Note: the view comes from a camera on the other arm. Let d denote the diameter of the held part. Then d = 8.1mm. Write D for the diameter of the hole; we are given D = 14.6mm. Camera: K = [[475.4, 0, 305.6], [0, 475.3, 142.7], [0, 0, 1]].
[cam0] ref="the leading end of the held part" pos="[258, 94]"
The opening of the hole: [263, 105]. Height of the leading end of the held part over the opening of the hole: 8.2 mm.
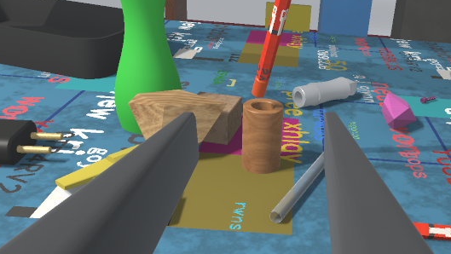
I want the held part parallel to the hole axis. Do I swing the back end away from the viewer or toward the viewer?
away

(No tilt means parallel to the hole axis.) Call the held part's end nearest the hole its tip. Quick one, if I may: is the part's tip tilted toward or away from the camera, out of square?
Away

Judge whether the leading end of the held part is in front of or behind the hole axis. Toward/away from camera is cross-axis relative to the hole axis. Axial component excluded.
in front

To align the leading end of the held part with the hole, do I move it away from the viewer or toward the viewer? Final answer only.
away

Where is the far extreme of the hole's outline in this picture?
[263, 101]

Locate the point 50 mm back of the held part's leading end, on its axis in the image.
[276, 24]

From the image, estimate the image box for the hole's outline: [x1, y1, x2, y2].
[251, 101, 275, 109]

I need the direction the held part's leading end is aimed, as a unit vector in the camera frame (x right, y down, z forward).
[-0.27, 0.69, 0.67]

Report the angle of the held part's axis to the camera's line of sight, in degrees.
51°

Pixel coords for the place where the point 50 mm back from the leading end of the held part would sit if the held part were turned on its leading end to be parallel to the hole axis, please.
[261, 11]

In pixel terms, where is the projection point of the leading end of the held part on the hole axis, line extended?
[264, 93]

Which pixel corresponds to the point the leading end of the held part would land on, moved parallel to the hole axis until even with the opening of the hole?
[257, 106]

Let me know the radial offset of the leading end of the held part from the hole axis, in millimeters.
5 mm
